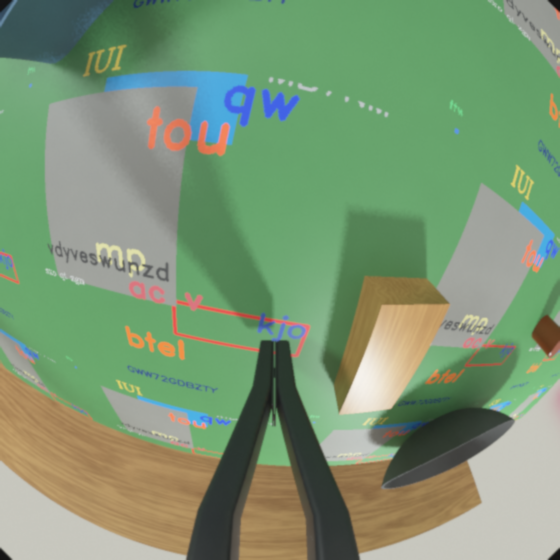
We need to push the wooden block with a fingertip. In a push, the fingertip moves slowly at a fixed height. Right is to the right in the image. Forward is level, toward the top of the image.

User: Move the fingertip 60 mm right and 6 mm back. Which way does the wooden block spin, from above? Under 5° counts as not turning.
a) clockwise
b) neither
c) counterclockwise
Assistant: b
